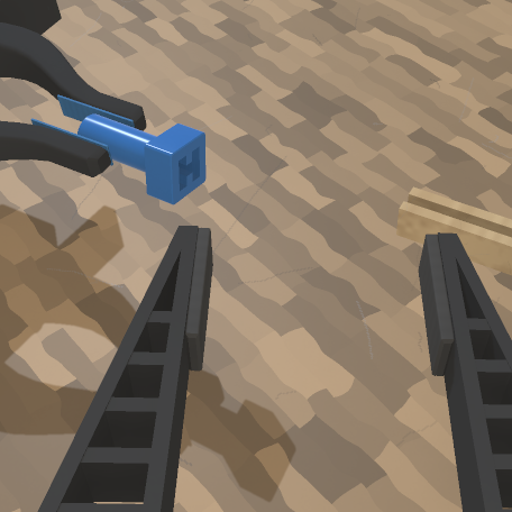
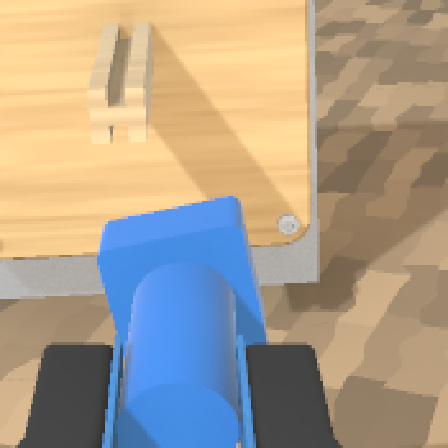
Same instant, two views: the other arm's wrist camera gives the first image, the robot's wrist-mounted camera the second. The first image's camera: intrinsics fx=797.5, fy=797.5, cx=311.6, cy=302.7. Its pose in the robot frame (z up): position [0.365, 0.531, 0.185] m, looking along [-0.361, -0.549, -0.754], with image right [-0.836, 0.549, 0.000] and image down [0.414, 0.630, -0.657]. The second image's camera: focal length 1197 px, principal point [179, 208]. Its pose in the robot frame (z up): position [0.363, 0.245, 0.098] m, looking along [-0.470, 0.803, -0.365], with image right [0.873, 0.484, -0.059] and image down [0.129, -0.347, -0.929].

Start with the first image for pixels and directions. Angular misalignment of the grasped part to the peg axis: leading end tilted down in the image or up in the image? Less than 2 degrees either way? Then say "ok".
ok
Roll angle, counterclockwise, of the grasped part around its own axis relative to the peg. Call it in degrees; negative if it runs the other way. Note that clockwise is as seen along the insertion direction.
10
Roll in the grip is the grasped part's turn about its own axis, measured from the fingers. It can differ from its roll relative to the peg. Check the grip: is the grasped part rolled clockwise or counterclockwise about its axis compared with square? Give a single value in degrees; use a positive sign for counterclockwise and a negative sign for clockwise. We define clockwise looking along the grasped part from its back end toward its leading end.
13
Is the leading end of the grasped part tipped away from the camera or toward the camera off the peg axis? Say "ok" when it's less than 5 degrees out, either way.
ok
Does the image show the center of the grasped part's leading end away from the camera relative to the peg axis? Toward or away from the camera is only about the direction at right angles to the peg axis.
no
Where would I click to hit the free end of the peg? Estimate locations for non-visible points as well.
[404, 210]
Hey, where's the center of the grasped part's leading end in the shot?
[189, 168]
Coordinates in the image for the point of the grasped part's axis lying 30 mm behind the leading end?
[107, 137]
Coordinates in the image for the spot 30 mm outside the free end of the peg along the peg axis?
[307, 177]
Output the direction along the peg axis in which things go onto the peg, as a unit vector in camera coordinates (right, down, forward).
[0.89, 0.35, -0.31]
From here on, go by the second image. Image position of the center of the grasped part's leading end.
[185, 270]
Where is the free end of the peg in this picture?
[117, 116]
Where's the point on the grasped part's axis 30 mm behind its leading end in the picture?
[179, 397]
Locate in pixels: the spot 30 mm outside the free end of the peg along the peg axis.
[107, 176]
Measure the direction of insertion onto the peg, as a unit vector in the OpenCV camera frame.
[0.00, -0.37, 0.93]
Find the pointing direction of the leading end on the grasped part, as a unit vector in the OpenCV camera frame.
[0.03, -0.37, 0.93]
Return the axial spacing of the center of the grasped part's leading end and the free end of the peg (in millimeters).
62 mm
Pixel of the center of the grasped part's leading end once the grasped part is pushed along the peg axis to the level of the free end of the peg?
[183, 118]
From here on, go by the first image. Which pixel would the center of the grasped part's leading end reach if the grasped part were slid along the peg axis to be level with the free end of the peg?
[387, 239]
